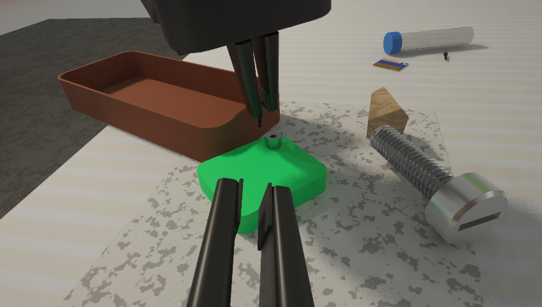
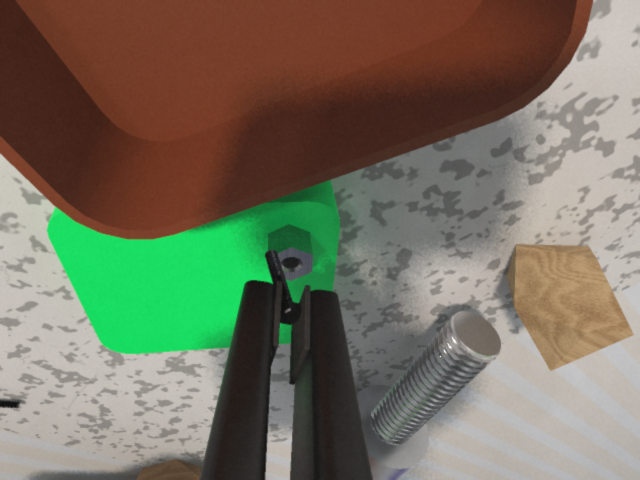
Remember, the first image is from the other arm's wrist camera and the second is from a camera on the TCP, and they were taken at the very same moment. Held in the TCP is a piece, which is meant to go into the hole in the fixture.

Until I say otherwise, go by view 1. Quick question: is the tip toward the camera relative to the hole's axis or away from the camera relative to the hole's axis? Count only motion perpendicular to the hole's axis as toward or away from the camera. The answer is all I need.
Away
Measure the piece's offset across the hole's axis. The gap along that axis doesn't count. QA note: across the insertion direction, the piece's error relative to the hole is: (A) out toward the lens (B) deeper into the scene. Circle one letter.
B
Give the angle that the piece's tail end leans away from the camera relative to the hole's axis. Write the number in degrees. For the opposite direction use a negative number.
7.0
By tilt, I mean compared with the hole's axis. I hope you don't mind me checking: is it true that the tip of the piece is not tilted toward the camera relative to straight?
No
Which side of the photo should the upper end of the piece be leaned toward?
The left.
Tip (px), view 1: x=259, y=126
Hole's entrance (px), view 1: x=273, y=135
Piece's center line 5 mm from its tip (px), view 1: x=259, y=120
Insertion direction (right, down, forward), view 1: [0.05, 0.81, 0.58]
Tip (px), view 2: x=270, y=253
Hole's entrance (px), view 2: x=291, y=264
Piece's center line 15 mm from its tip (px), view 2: x=285, y=302
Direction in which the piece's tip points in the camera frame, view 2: [-0.27, -0.66, 0.70]
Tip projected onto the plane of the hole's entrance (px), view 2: x=270, y=238
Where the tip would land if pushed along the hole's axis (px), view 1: x=260, y=132
